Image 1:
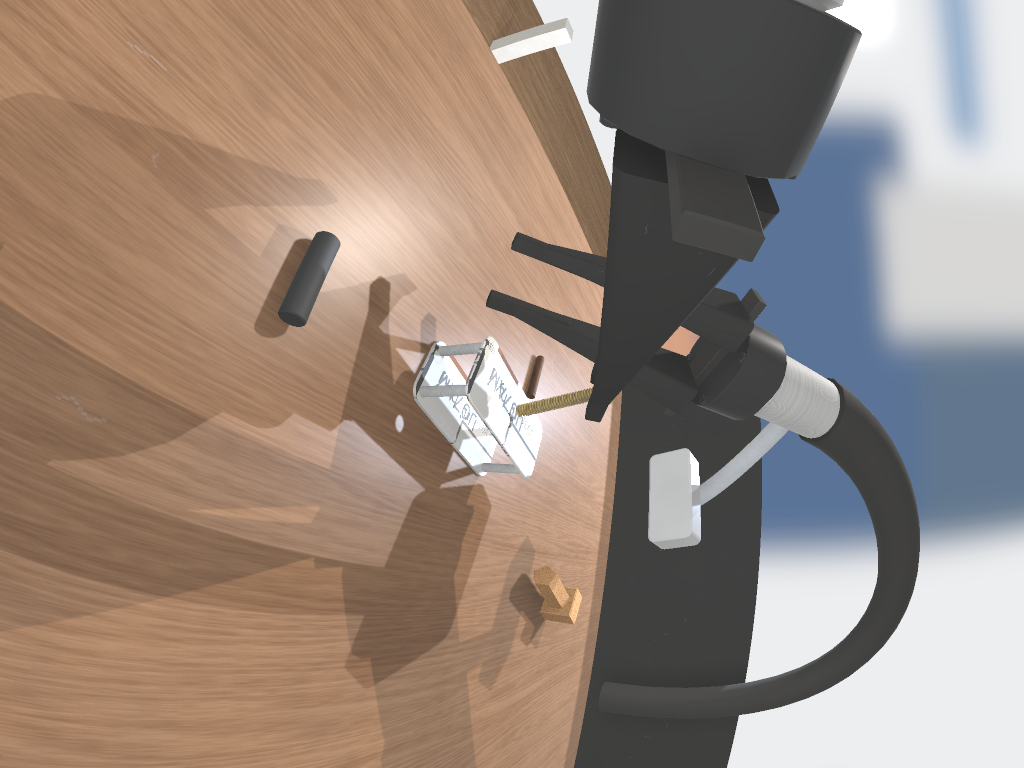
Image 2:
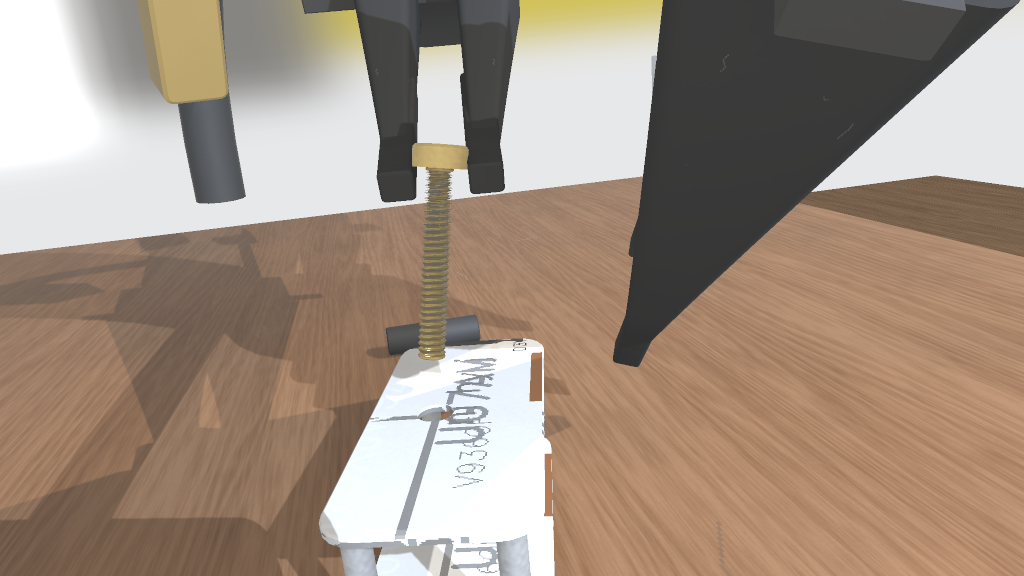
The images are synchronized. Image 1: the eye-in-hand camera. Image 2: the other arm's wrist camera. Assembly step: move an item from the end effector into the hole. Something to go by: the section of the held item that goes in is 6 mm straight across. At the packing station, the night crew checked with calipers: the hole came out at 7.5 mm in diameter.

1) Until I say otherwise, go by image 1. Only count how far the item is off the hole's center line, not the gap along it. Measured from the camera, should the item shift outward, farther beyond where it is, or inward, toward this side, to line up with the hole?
Outward
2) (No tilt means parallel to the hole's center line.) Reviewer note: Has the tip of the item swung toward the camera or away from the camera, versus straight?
The tip has swung 1.7° away from the camera.
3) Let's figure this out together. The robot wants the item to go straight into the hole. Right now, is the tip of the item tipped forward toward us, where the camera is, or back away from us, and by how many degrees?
Back away from us, 1.7 degrees.
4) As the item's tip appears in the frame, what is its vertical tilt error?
Tip tilted down
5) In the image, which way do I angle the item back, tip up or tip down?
Tip up
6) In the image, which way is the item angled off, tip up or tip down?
Tip down
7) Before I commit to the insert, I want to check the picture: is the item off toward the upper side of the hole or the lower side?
It's off toward the upper side in the picture.
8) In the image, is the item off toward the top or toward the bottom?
Top
